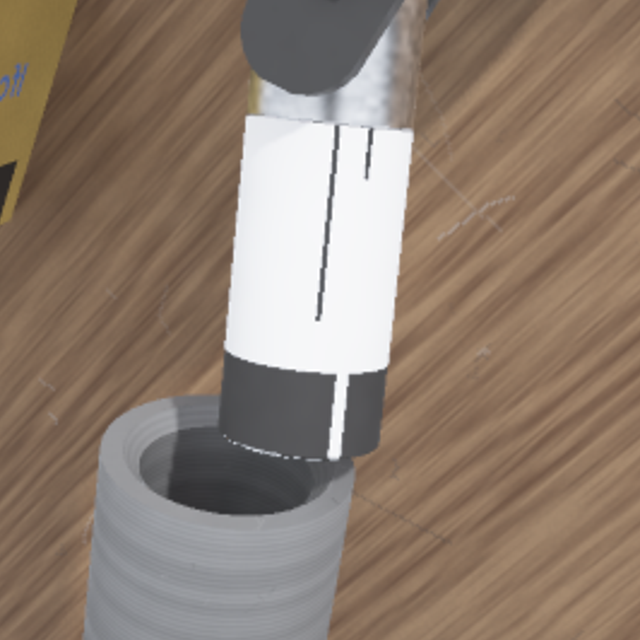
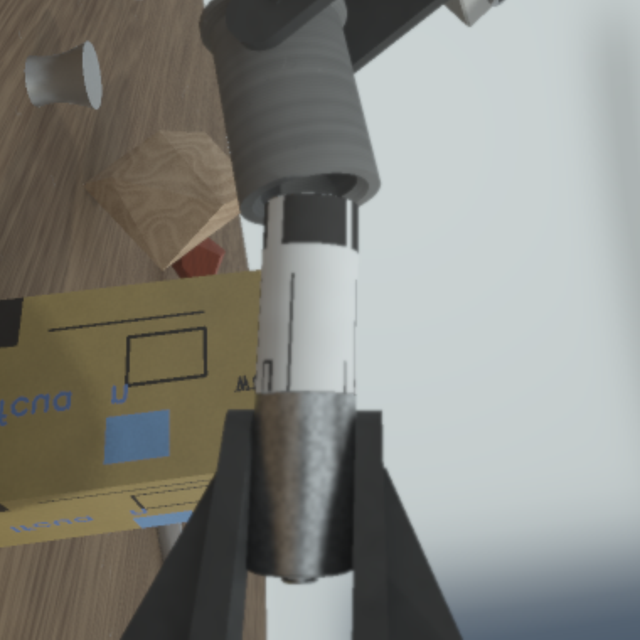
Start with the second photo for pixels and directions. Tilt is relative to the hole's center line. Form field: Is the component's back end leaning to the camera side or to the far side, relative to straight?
The back end leans 5° to the far side.

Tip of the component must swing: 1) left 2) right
1

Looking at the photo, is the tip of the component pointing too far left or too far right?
It's pointing too far right.

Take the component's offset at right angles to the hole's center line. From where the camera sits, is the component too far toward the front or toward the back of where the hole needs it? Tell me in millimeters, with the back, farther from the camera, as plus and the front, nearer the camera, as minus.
-6 mm

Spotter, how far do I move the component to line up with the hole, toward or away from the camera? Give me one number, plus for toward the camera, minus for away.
-6 mm
